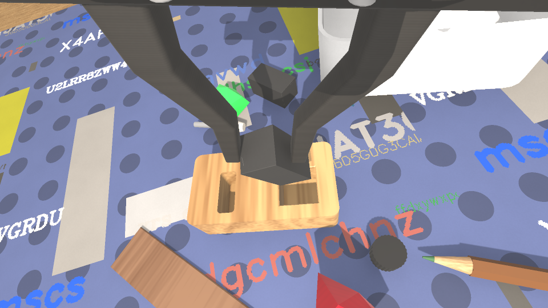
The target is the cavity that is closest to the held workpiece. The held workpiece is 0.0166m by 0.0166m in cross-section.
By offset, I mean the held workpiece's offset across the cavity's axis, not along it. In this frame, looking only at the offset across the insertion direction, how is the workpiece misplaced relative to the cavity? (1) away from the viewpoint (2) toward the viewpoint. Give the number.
1
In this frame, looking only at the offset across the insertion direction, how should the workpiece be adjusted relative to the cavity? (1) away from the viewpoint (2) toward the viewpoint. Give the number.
2
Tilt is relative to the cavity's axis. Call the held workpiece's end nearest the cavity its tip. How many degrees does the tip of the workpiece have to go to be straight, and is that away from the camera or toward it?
7°, toward the camera
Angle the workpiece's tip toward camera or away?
toward
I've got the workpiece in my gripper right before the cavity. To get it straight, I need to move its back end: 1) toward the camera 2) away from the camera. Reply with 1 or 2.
2
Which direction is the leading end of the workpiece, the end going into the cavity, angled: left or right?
right
